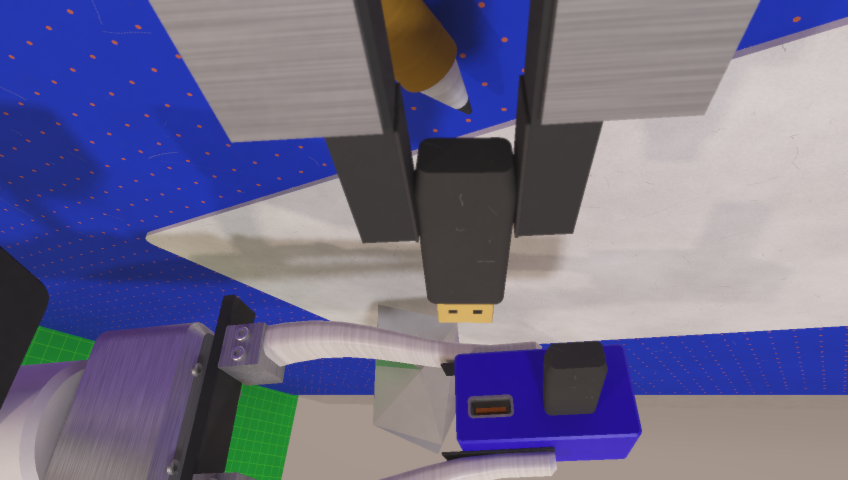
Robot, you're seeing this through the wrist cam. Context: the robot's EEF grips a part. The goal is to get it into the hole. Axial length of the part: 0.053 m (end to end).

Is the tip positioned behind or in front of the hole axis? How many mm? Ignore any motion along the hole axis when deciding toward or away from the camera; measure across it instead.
behind, 2.5 mm
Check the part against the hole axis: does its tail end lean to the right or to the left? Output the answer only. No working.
right
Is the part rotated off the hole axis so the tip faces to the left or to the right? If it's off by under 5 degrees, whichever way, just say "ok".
left
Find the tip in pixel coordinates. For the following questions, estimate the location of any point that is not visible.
[465, 313]
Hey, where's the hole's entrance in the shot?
[490, 406]
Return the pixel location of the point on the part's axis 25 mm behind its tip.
[465, 255]
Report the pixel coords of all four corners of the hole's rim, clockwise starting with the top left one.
[470, 399], [510, 396], [511, 413], [470, 415]
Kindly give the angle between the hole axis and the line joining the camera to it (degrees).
16 degrees
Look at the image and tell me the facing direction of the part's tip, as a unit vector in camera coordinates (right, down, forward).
[0.05, 0.56, 0.83]
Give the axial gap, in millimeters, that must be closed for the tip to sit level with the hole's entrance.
64.0 mm
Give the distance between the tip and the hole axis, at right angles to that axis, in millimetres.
2.5 mm
